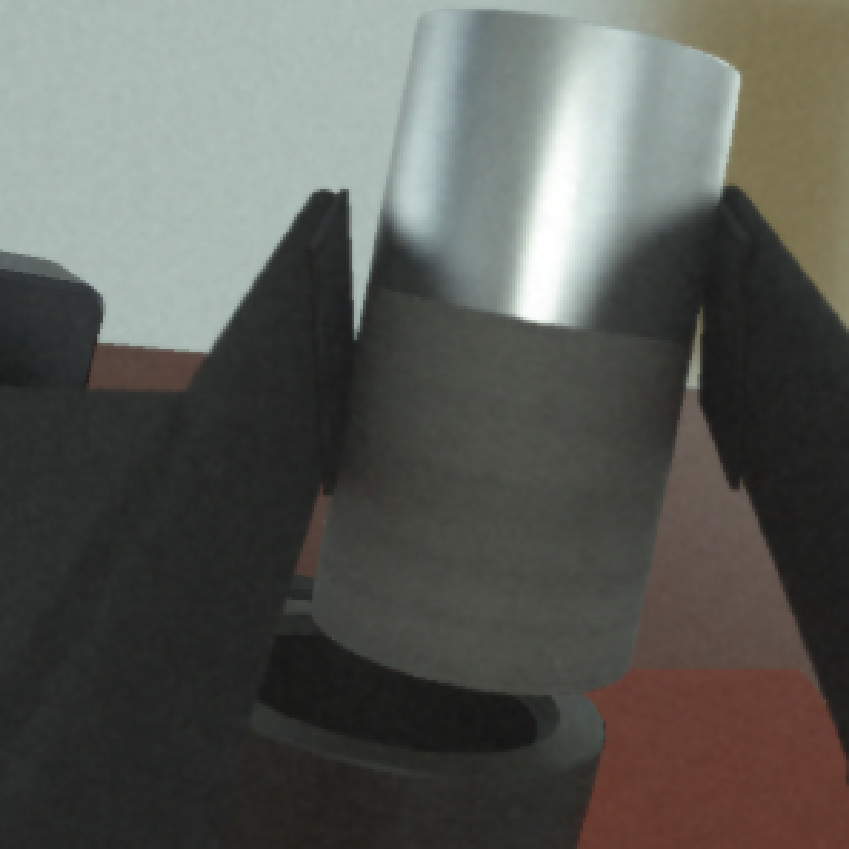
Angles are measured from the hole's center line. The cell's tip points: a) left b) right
b
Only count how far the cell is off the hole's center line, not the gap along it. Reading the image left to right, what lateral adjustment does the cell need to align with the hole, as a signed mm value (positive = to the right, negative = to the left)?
-8 mm
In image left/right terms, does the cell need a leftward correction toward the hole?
Yes
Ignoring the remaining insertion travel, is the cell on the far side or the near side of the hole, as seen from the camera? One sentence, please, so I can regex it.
It is on the near side.
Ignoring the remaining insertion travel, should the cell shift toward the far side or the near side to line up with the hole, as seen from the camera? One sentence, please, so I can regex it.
It should shift toward the far side.
